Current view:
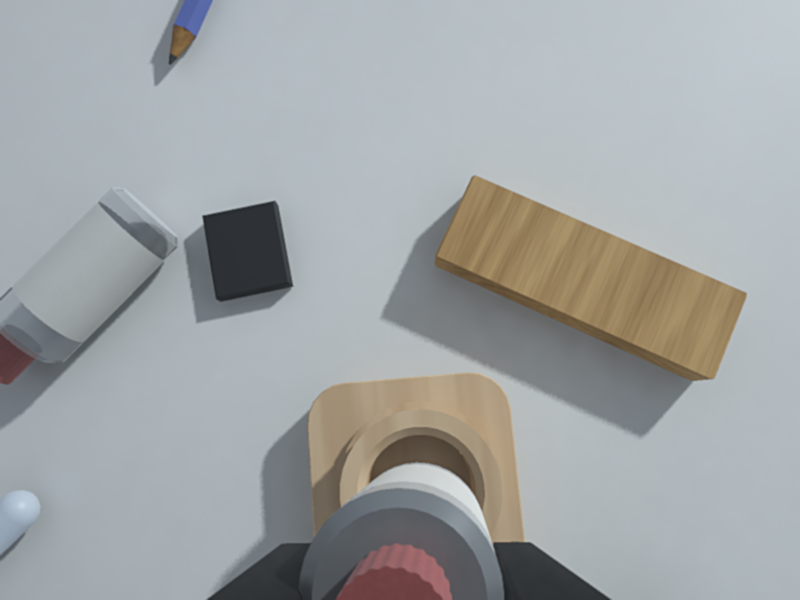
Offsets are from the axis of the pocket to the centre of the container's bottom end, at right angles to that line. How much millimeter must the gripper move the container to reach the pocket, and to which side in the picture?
0.8 mm to the right

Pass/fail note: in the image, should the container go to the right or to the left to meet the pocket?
To the right

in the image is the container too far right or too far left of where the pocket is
too far left

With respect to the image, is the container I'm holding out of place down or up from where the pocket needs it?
down

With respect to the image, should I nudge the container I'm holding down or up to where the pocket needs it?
up

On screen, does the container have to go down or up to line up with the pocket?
Up

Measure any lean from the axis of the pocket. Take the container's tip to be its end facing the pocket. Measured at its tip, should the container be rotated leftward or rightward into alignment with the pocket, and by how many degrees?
Leftward, 3.0°

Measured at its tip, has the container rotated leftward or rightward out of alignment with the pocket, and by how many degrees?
Rightward, 3.0°

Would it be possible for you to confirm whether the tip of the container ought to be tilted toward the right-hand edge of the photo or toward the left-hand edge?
It ought to be tilted toward the left-hand edge.
